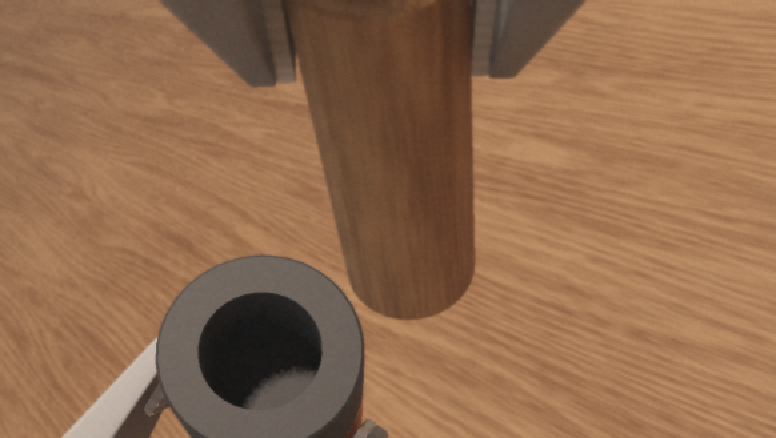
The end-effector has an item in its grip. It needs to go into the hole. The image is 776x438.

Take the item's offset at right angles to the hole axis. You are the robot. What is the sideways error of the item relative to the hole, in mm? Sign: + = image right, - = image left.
+18 mm
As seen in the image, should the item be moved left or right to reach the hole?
Left
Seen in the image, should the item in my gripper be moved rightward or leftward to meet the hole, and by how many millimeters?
Leftward, 18 mm
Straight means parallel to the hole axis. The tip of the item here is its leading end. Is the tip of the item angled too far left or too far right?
Too far right
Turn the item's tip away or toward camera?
away
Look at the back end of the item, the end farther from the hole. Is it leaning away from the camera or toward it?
Away
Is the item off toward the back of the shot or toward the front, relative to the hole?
Toward the back
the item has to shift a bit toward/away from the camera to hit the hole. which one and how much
toward, 6 mm
